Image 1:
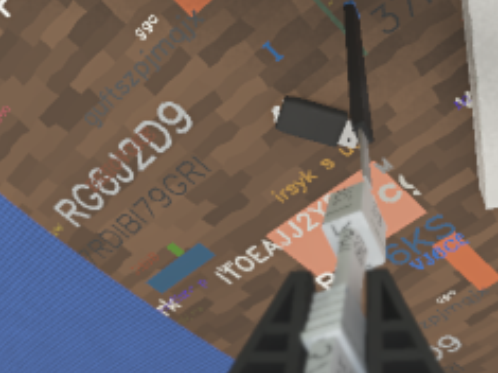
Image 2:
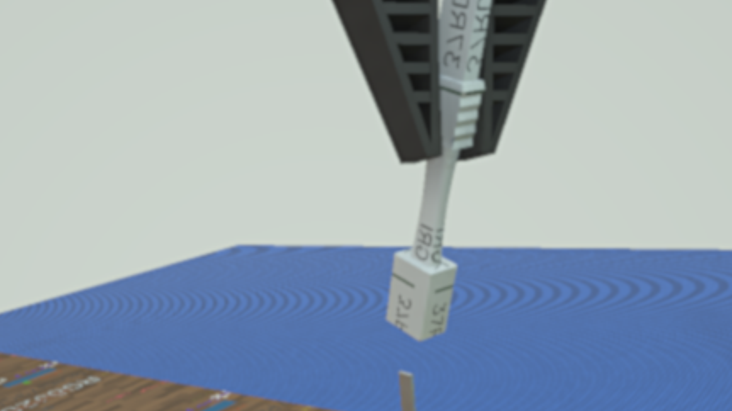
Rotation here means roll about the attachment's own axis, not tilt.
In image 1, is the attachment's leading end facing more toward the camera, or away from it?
Away

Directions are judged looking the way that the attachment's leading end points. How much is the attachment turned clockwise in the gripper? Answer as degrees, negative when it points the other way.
-20

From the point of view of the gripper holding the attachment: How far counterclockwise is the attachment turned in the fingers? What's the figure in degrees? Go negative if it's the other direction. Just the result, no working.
20
